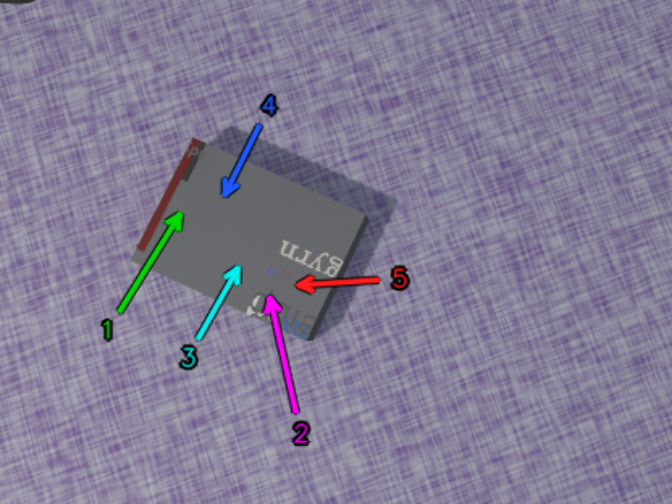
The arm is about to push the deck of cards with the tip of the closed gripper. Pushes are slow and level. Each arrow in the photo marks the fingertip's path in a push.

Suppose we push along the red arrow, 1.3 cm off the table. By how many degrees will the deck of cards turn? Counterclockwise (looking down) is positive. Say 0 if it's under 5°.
-9
